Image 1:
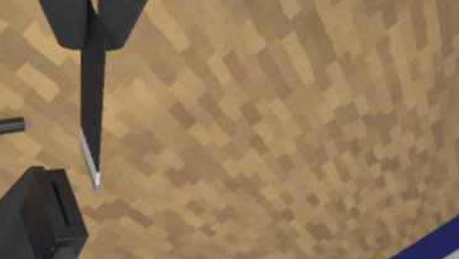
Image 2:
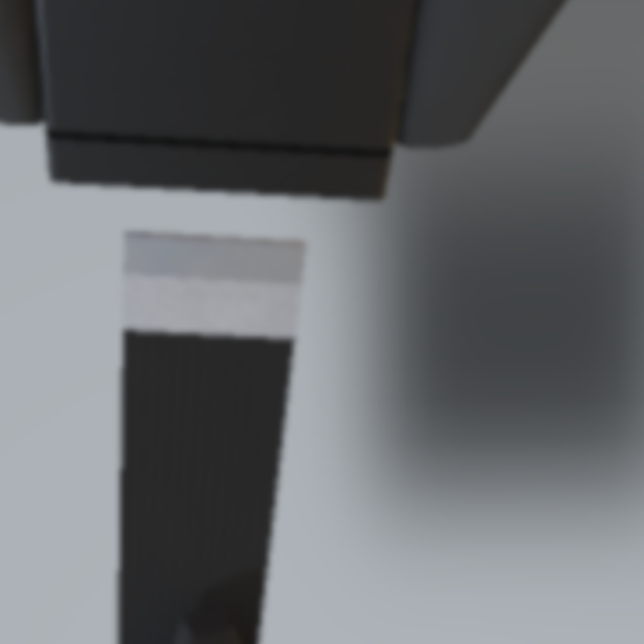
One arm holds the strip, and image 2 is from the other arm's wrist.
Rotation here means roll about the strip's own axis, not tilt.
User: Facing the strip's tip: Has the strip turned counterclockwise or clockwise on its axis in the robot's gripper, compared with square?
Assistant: clockwise

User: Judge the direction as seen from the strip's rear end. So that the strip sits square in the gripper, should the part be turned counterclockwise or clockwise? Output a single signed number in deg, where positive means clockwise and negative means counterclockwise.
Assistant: +17

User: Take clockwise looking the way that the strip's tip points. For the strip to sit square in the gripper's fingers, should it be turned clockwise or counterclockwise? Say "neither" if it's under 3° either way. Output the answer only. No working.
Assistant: clockwise

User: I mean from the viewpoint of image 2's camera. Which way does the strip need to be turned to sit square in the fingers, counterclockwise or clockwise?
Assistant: counterclockwise
